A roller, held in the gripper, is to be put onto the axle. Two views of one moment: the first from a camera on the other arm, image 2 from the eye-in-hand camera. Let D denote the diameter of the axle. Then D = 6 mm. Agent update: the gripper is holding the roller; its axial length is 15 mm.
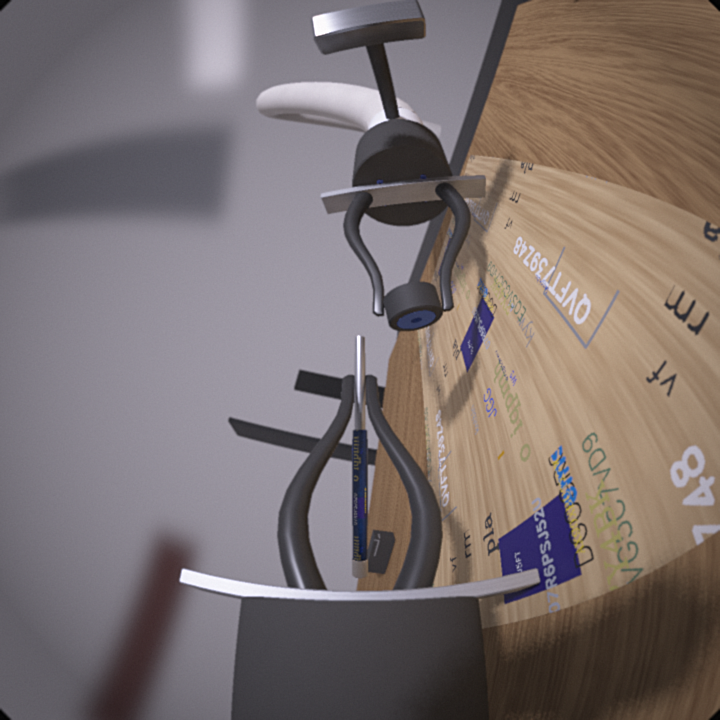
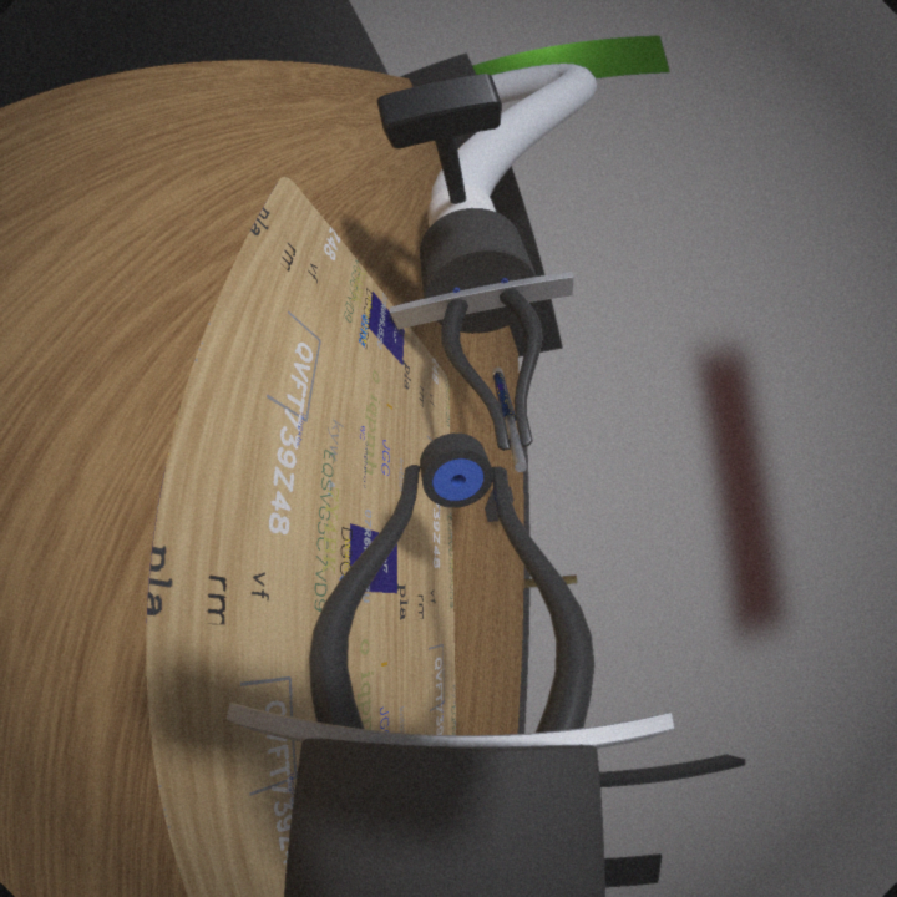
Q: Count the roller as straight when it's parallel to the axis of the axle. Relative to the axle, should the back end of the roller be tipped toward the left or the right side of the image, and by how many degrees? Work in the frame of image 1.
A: Toward the right side, 10 degrees
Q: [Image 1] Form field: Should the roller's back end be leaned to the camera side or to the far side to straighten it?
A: The back end should be leaned 3° to the camera side.
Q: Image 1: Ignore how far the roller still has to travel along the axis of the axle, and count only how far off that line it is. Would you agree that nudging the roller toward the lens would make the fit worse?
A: Yes
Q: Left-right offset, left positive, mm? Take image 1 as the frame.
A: -32.1 mm
